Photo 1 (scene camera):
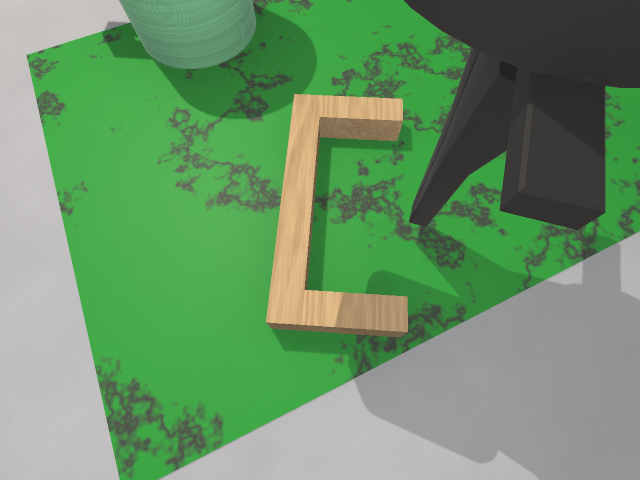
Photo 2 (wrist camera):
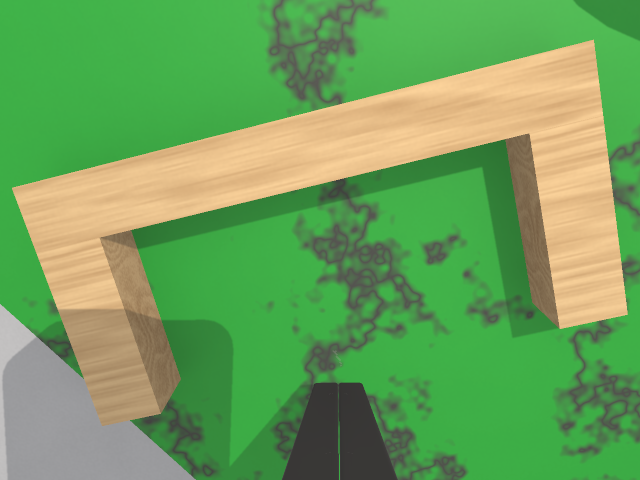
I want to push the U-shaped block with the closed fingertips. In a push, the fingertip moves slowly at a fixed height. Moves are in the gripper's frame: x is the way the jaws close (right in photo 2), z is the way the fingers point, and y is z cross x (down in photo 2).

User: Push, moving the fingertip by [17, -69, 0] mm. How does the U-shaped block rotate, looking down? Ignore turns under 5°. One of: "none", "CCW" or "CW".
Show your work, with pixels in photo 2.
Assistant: The push goes from [338, 395] to [419, 84].
In photo 2, it goes mostly up.
The center of mass is at [314, 202].
The push's line passes right of the center of mass.
Pushing up, right of the center of mass, turns it counterclockwise.
Answer: CCW
